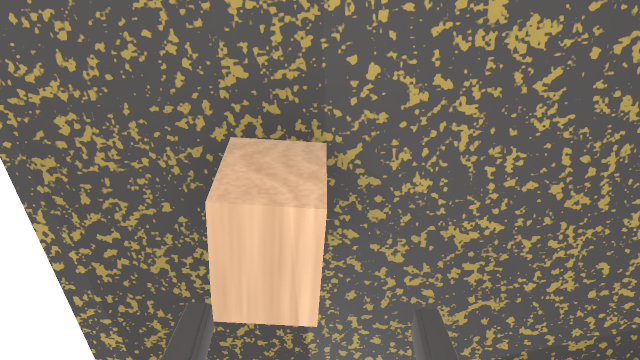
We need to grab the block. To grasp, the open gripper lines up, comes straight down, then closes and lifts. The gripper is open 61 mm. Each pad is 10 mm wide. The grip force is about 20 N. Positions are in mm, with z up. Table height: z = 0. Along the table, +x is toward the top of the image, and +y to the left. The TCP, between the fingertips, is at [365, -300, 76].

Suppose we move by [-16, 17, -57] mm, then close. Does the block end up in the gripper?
Yes.

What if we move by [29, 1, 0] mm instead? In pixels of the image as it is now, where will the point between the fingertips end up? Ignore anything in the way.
[309, 242]

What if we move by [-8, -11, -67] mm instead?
[340, 218]
